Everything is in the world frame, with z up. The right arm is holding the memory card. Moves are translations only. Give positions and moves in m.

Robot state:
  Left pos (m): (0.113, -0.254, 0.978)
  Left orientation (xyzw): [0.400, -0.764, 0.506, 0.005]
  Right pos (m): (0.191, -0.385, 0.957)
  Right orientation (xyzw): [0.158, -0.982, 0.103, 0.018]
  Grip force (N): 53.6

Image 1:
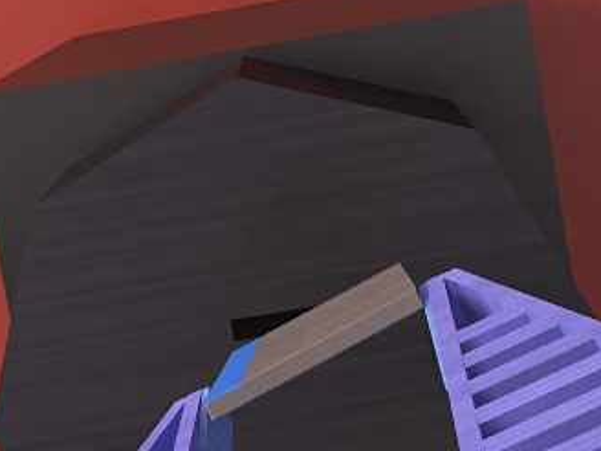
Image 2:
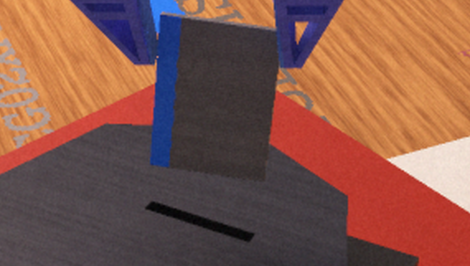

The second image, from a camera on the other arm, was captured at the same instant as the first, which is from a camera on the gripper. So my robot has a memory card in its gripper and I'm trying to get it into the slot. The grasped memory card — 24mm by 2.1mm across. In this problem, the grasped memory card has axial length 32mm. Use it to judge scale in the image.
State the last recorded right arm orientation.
[0.158, -0.982, 0.103, 0.018]
